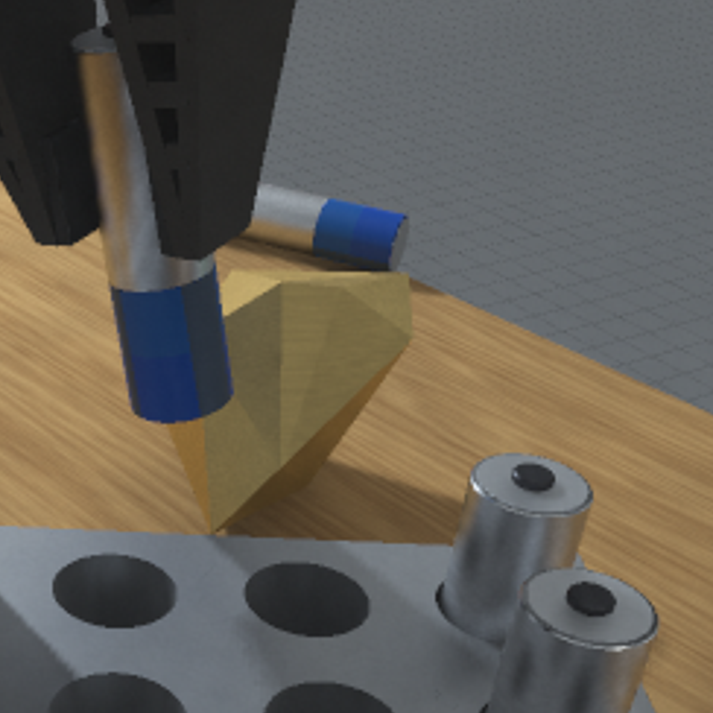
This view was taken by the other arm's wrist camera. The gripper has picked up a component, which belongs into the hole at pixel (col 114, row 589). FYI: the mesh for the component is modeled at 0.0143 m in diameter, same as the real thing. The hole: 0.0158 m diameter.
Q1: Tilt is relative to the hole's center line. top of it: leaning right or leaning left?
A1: left
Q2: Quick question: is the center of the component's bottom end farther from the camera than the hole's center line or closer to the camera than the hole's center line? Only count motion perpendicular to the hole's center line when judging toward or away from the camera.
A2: farther
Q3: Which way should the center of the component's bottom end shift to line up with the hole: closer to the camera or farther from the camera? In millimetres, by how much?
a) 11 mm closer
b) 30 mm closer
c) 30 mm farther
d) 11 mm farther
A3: b
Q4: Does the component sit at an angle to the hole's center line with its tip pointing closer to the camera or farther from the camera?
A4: closer
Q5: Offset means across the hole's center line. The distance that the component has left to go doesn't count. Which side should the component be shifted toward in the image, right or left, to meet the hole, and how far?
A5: Left, 7 mm
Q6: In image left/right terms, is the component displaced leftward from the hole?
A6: No
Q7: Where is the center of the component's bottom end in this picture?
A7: (182, 400)
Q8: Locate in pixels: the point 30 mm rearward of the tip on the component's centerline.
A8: (148, 191)
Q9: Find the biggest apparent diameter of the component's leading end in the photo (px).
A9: 103 px
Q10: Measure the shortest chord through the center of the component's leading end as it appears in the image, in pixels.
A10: 45 px
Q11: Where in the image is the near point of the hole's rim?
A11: (110, 628)
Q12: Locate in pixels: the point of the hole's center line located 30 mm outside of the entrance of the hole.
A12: (131, 378)
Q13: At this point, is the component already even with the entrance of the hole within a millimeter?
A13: no
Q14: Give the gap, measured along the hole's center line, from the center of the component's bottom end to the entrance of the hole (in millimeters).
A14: 11 mm
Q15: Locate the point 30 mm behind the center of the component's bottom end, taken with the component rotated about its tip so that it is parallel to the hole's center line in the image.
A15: (203, 192)
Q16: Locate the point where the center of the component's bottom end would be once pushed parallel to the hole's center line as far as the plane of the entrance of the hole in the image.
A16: (175, 469)
